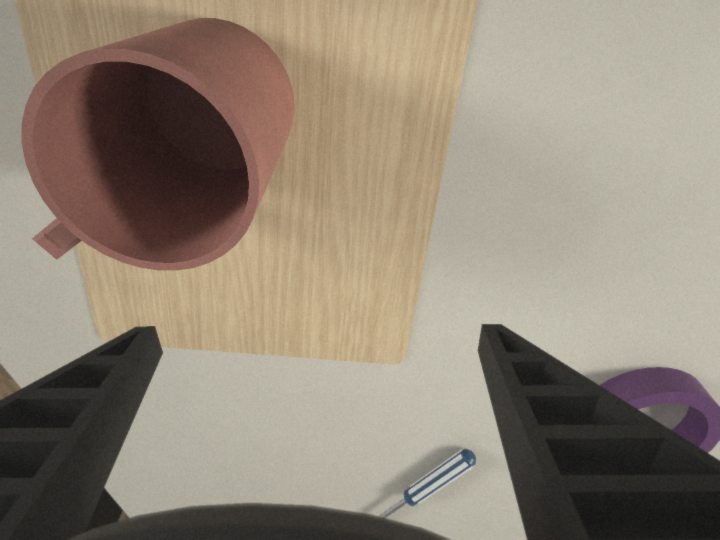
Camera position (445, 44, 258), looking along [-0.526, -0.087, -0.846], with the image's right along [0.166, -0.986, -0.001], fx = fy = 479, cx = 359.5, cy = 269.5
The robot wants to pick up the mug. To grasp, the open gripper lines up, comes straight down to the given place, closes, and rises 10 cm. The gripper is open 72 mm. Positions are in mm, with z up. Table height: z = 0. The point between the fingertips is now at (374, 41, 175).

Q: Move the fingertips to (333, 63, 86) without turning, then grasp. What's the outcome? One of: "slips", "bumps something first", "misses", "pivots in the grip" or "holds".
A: misses

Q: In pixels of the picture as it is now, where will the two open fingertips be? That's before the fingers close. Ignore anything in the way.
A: (187, 269) and (358, 267)

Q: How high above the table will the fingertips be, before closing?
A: 86 mm

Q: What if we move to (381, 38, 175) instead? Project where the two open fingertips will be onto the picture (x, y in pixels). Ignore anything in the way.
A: (174, 317) and (505, 314)

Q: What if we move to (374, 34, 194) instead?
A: (166, 410) and (540, 408)
